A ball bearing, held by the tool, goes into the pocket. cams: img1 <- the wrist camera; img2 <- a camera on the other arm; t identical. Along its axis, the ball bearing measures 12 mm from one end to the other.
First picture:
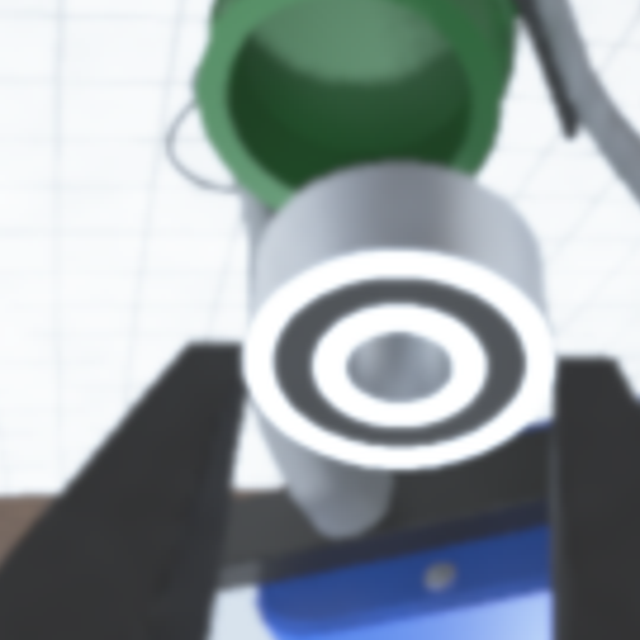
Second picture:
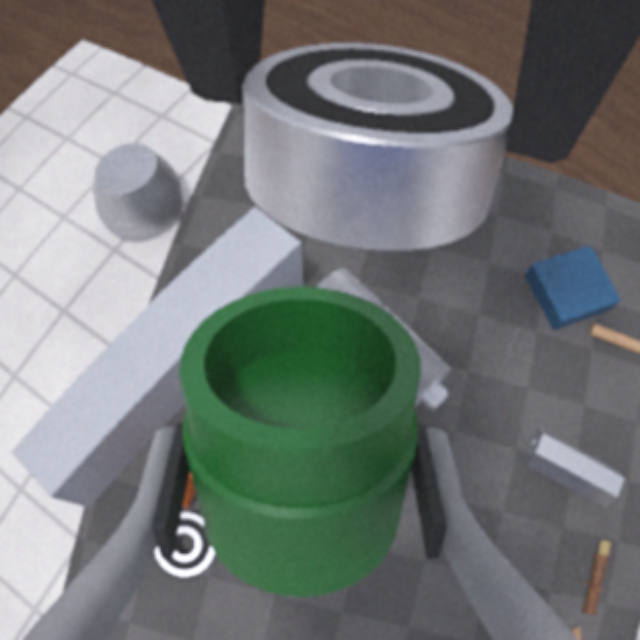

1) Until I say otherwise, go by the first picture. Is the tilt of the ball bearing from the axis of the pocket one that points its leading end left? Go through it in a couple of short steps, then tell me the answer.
Leading end at (400, 278)
10 mm back along its center line: (399, 353)
If it were straight, that would be at (392, 347)
The difference has a component of 8.4 px right
At about 11.06 px/mm, that's 8.4 / 11.06 = 0.8 mm
Its back end leans asin(0.8 / 10) = 5° that way, so its leading end points left
Final answer: yes
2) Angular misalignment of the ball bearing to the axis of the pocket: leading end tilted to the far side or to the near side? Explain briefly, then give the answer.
If it were straight, the ball bearing would be seen about 39° from end-on
It's seen about 43° from end-on
Its back end leans 43 - 39 = 4° to the far side, so its leading end points to the near side
Final answer: near side
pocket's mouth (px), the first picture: (348, 105)
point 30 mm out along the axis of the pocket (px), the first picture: (313, 265)
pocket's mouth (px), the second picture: (300, 356)
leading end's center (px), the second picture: (369, 177)
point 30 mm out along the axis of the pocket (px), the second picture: (300, 171)
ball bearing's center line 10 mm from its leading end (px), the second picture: (379, 99)
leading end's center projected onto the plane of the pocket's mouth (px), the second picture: (353, 372)
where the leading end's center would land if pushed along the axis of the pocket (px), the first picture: (421, 109)
